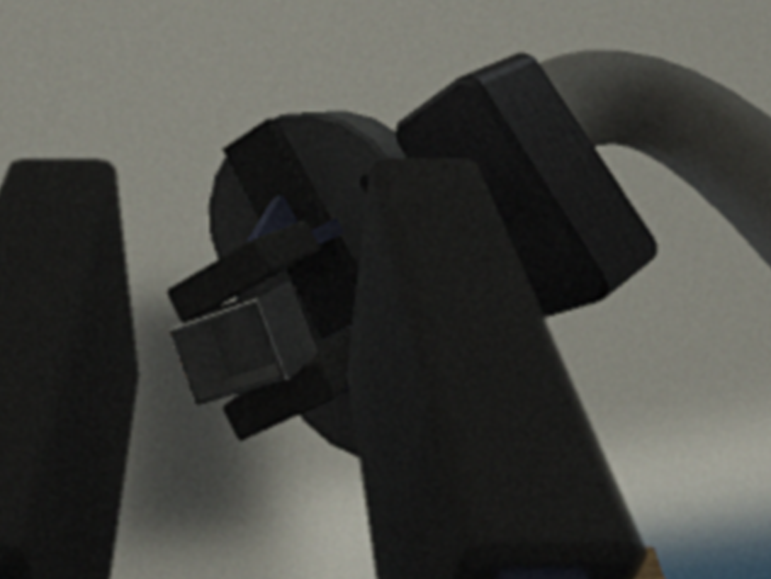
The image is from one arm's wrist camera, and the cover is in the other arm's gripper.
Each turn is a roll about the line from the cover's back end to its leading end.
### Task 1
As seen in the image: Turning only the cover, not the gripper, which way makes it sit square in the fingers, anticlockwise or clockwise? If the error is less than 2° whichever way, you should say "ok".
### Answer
Anticlockwise
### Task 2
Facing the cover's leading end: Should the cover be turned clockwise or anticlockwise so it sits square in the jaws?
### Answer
Anticlockwise
